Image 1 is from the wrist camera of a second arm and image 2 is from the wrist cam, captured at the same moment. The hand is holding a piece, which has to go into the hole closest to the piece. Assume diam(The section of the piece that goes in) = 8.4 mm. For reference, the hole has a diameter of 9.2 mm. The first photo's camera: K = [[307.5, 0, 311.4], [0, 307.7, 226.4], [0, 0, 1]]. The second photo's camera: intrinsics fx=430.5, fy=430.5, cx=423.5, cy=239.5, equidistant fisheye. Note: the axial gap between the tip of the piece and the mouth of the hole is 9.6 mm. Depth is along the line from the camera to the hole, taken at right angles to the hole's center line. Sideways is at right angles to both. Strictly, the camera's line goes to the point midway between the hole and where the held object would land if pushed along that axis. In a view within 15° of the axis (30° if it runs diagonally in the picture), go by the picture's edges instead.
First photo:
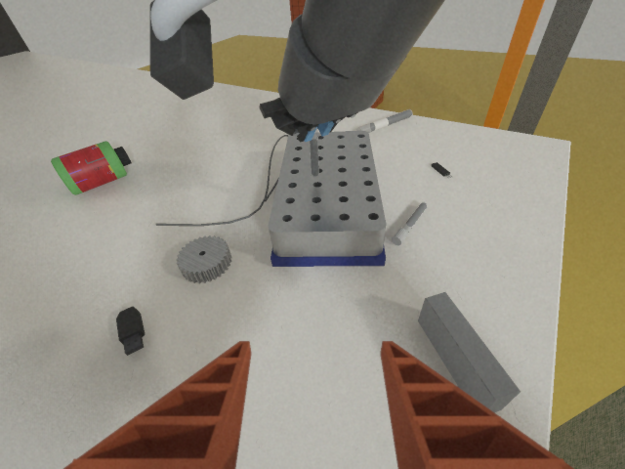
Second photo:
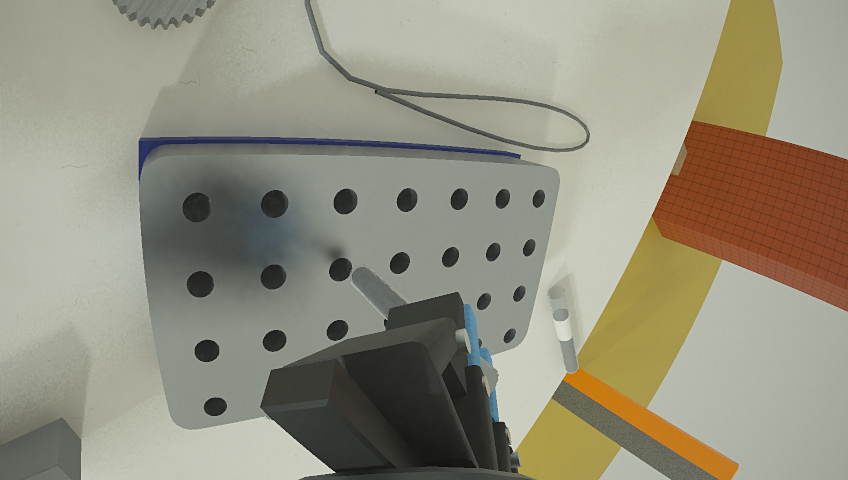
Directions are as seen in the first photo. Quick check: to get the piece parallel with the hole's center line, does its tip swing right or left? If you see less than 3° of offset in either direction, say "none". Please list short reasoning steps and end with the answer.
Tip at (315, 175)
30 mm back along its center line: (313, 147)
If it were straight, that would be at (313, 147)
The difference has a component of 0.5 px right
At about 1.09 px/mm, that's 0.5 / 1.09 = 0.5 mm
Its rear end leans asin(0.5 / 30) = 1° that way, so its tip points left
Answer: none
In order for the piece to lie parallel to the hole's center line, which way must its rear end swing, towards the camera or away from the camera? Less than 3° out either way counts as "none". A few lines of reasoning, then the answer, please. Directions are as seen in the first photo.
Tip at (315, 175)
30 mm back along its center line: (313, 147)
If it were straight, that would be at (313, 147)
The difference has a component of 0.5 px towards the camera
At about 0.53 px/mm, that's 0.5 / 0.53 = 0.9 mm
Its rear end leans asin(0.9 / 30) = 2° that way, so its tip points away from the camera
Answer: none
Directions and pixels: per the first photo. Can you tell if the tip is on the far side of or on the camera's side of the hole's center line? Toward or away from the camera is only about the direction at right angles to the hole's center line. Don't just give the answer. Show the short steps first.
The first photo: tip at (315, 175), hole at (317, 184)
The second photo: tip at (359, 274), hole at (340, 269)
Let g be the gap along the axis, d the offset away from the first photo's camera, and s the offset to the right in the first photo
s ≈ -1.5 mm
In the first photo it looks 9.5 mm out along the axis: 0.82 g + 0.57 d = 9.5
In the second photo it looks -3.1 mm across the axis (down is positive): -0.74 d + 0.67 s = -3.1
Solving: g = 9.6 mm, d = 2.8 mm
Answer: far side
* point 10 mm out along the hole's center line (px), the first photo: (316, 176)
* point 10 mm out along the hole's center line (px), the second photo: (352, 280)
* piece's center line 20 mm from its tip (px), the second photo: (386, 300)
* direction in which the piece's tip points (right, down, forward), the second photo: [-0.53, -0.33, 0.78]
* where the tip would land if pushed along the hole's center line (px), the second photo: (347, 264)
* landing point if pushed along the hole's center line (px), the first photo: (315, 183)
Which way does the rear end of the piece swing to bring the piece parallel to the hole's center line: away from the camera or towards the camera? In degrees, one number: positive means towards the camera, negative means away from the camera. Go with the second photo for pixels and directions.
0
